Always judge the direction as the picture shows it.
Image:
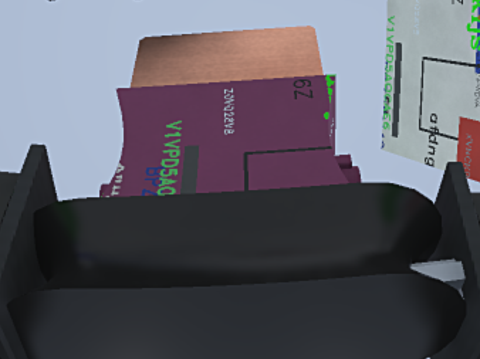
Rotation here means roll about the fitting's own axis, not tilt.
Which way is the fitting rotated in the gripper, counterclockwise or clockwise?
Counterclockwise
